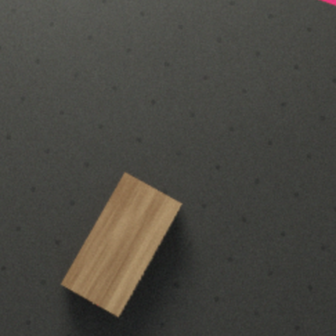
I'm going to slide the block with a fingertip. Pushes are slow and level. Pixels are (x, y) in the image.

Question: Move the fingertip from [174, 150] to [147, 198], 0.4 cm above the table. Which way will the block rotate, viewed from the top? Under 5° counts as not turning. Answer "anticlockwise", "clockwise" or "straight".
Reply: straight
